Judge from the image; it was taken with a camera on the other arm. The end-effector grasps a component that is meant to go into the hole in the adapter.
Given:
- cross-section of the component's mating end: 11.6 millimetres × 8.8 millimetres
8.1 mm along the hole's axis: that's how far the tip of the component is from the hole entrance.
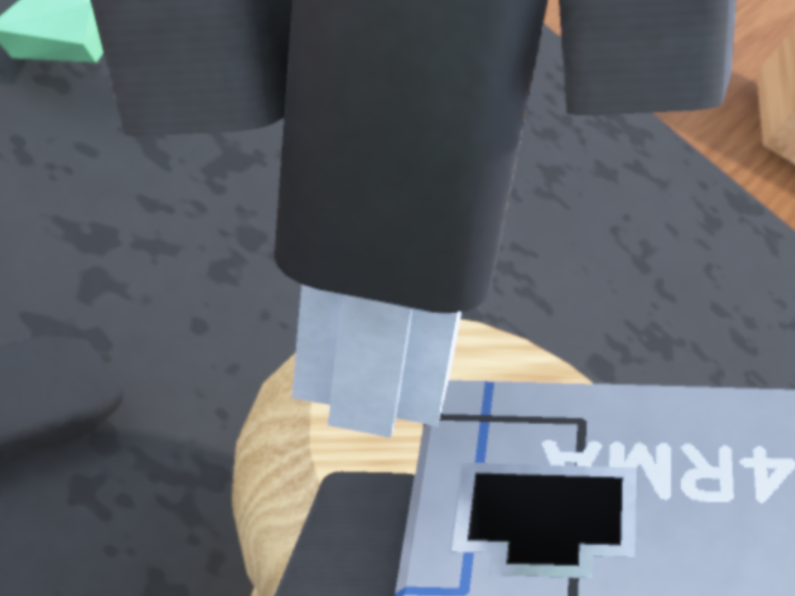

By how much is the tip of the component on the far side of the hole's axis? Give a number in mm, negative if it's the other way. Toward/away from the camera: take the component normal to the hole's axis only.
7.5
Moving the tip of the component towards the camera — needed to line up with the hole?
Yes
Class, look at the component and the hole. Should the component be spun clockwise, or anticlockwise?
anticlockwise
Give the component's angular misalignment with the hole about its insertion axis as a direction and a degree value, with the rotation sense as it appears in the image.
clockwise 3 deg
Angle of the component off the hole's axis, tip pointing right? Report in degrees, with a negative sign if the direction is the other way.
-10
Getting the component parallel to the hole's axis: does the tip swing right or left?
Right
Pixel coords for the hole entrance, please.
[546, 508]
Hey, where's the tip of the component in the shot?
[372, 386]
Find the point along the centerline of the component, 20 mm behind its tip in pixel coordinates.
[399, 189]
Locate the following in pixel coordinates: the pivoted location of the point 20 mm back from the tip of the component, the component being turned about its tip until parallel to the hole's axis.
[348, 187]
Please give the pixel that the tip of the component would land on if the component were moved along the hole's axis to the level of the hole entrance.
[381, 454]
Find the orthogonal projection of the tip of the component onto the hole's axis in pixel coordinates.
[545, 439]
